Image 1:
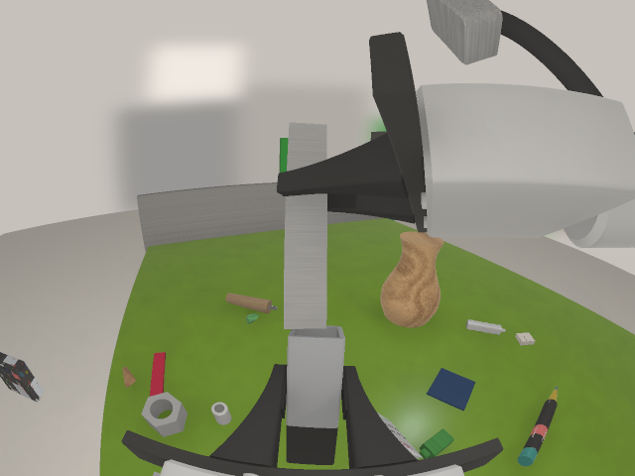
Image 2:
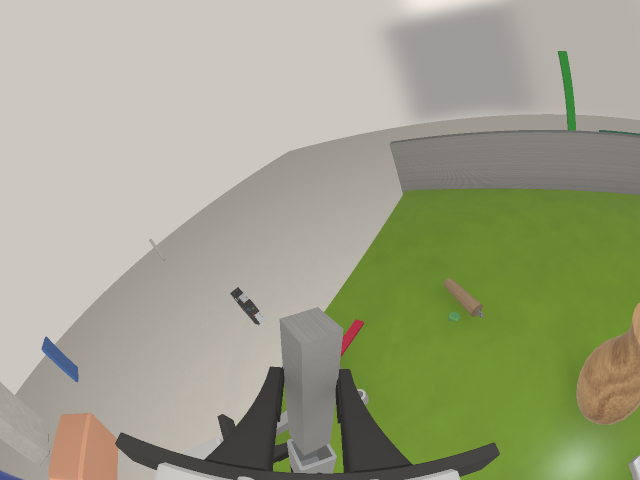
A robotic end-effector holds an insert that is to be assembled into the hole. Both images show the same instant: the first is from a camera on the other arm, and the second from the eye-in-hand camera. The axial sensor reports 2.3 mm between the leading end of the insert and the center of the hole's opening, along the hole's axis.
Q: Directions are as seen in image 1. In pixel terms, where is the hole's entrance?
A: (317, 331)

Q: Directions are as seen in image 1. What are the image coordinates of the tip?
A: (303, 324)

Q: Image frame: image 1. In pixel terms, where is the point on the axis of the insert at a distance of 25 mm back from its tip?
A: (304, 263)

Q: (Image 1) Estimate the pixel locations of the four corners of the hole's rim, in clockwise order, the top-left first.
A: (297, 325), (337, 326), (339, 337), (293, 335)

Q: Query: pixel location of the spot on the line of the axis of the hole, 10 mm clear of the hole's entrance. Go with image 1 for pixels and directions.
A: (318, 307)

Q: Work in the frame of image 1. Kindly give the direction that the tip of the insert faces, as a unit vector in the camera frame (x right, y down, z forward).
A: [-0.01, 0.99, -0.11]

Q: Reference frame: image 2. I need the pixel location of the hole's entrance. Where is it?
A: (311, 449)

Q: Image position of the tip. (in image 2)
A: (309, 439)

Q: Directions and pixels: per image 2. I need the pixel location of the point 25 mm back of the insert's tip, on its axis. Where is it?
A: (309, 416)

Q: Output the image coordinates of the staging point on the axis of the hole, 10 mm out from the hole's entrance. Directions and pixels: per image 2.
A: (311, 442)

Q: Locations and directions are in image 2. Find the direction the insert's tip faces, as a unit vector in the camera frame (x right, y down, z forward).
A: [-0.03, 0.95, 0.31]

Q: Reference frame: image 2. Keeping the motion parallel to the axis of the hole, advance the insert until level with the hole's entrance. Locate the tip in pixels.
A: (309, 440)

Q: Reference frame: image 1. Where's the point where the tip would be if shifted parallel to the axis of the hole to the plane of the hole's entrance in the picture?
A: (303, 329)

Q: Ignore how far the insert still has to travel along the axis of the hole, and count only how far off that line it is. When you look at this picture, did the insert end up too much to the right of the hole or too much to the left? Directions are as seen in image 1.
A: left

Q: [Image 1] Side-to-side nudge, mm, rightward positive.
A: 5.5 mm

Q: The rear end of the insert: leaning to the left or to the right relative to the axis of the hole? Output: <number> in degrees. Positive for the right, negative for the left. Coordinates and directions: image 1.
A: -2

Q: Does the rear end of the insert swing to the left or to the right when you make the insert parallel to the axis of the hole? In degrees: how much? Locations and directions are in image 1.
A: 2° right

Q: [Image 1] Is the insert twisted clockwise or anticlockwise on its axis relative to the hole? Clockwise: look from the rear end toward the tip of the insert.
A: anticlockwise

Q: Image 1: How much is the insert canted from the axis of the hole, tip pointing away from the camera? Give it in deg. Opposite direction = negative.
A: 0

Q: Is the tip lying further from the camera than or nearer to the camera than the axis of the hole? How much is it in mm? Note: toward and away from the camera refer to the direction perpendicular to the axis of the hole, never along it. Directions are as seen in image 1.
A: 1.4 mm further

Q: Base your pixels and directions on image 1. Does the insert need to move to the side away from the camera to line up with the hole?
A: No

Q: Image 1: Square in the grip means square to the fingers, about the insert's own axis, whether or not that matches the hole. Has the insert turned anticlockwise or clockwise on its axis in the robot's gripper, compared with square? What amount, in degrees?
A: 32° anticlockwise
